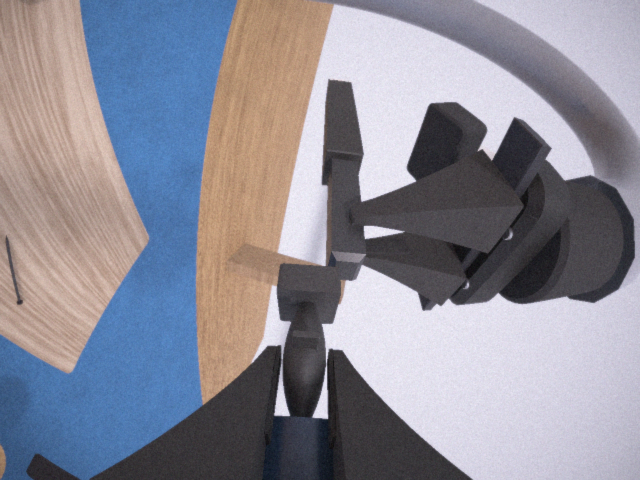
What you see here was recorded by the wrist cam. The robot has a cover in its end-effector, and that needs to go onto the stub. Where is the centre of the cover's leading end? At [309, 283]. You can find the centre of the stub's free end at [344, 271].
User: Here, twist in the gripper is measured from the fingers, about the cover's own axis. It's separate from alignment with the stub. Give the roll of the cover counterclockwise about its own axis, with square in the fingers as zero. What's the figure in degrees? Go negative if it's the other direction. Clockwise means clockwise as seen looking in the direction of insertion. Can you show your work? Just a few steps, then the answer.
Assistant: Across its leading end, its midline runs from [281, 281] to [336, 285]
Square in the fingers, that would run from [281, 281] to [336, 285]
So it's rolled about 0°
=> 0

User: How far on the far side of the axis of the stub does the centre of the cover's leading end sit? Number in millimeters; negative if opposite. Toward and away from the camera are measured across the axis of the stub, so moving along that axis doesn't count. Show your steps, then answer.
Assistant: Leading end at [309, 283], stub at [344, 271]
Gap along the axis ≈ 5.8 mm
Pushed straight on, it lands at [310, 268]
Its miss has a component of 2.2 px toward the camera
Scale that way ≈ 1.74 px/mm
Offset = 2.2 / 1.74 = 1.3 mm
=> -1.3

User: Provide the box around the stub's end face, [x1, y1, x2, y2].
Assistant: [331, 260, 358, 280]

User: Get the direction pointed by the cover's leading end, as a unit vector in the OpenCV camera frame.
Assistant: [0.03, -0.77, 0.64]

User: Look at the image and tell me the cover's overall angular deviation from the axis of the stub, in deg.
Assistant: 0°
